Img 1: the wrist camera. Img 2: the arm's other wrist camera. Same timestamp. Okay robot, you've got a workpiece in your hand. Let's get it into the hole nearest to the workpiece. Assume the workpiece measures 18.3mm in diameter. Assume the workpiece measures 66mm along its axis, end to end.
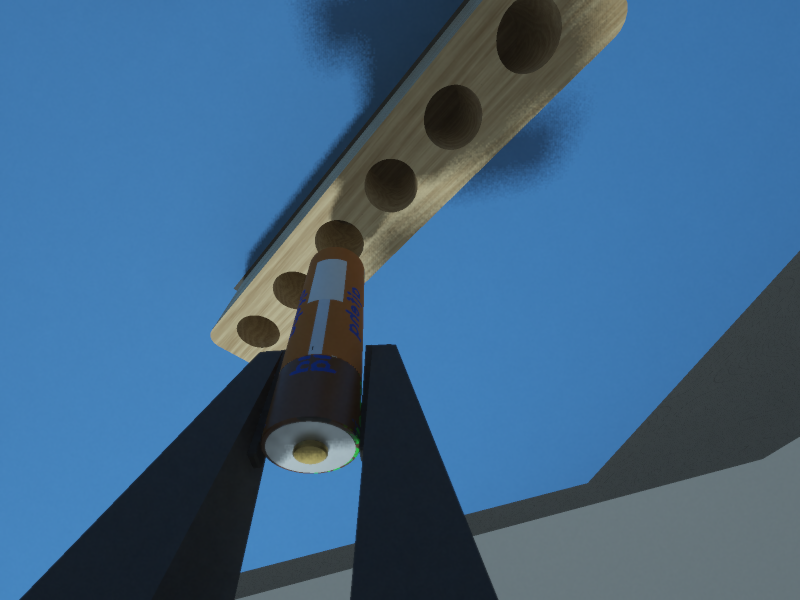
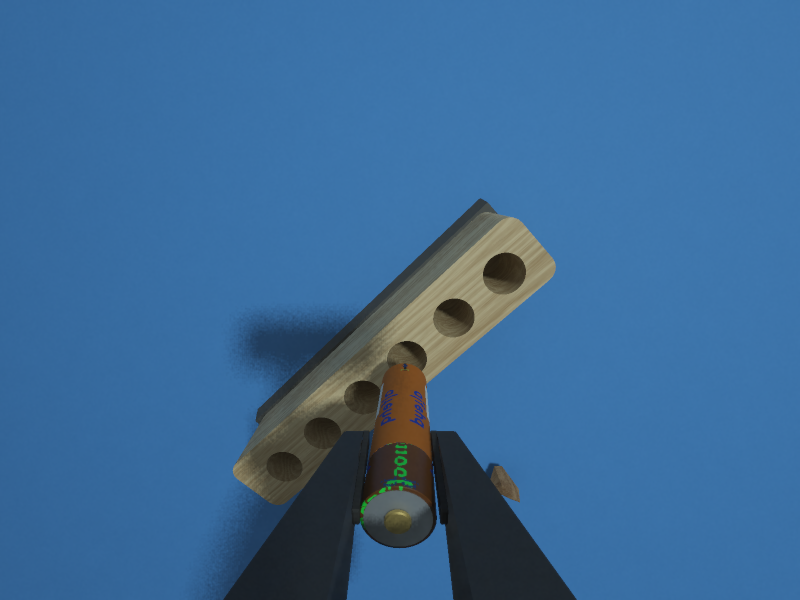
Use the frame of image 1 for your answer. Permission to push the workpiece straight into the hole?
No. Tilt the workpiece's rear end 2° left, pivoting on its tip. Move the workpiece 1.5 mm left and 0.5 mm away from the camera. Then guide it straight in.
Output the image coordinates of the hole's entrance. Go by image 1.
x=339, y=243
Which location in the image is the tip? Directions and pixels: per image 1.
x=337, y=270
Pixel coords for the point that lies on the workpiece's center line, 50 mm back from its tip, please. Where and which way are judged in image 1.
x=320, y=386
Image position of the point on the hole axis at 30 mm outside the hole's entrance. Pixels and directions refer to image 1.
x=329, y=283
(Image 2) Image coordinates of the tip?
x=404, y=383
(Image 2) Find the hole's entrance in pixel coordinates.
x=407, y=359
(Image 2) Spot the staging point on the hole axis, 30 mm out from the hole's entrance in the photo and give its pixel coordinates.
x=408, y=394
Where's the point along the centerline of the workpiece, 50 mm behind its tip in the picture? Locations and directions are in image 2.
x=400, y=472
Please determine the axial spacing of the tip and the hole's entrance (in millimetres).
21.9 mm
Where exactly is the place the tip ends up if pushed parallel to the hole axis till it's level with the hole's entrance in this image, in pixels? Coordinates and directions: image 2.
x=403, y=359
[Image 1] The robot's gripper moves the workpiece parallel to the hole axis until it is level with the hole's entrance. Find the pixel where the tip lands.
x=343, y=243
